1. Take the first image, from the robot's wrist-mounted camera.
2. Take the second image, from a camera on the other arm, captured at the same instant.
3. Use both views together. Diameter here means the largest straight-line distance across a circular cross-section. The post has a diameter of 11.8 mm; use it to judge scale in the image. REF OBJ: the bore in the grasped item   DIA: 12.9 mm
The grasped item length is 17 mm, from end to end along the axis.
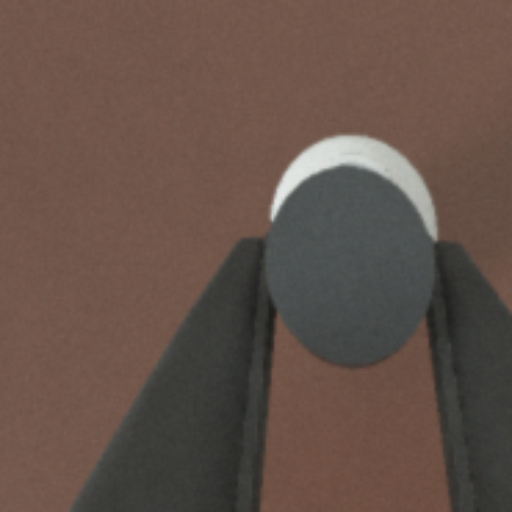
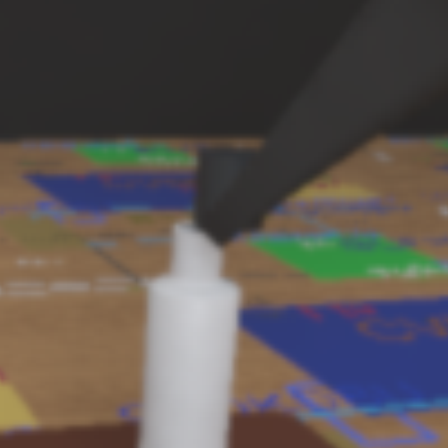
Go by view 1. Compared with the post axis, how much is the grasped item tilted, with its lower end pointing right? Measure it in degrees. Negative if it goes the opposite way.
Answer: 0
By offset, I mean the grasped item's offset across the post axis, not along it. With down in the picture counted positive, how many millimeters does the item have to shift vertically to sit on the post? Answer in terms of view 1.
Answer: -7 mm
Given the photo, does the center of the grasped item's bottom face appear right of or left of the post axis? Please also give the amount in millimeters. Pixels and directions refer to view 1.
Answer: Left, 1 mm
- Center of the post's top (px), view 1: (353, 207)
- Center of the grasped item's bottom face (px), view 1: (349, 277)
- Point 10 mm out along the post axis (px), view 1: (353, 192)
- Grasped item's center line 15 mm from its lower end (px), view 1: (349, 261)
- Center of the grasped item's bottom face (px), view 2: (228, 226)
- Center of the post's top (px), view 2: (198, 227)
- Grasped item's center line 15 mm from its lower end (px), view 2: (233, 159)
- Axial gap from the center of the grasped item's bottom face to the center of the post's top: 1 mm
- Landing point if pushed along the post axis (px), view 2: (227, 231)
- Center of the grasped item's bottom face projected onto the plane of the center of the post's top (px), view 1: (349, 278)
